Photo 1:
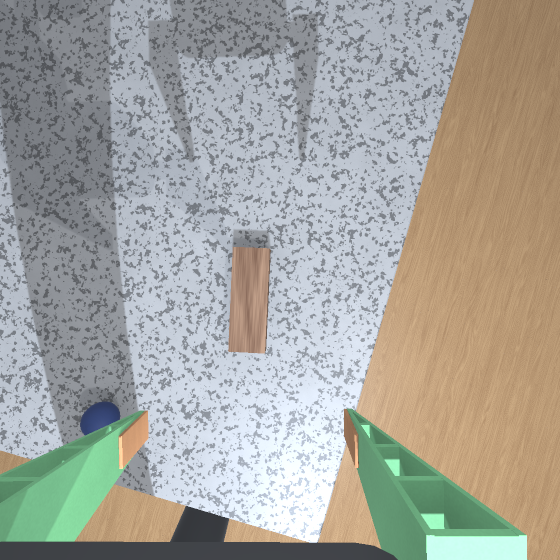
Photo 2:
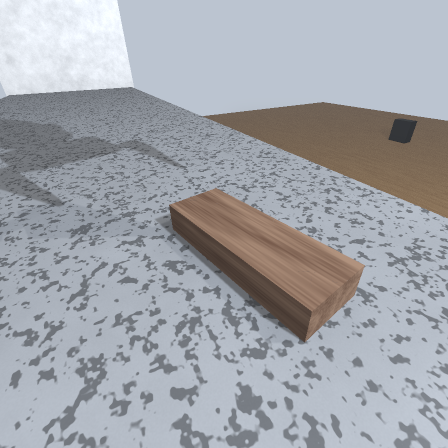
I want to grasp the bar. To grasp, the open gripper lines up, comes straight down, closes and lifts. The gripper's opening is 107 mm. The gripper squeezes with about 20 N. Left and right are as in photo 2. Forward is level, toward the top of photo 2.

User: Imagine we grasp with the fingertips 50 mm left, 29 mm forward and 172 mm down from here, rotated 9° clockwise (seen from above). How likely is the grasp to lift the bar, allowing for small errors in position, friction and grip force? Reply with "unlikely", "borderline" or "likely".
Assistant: borderline
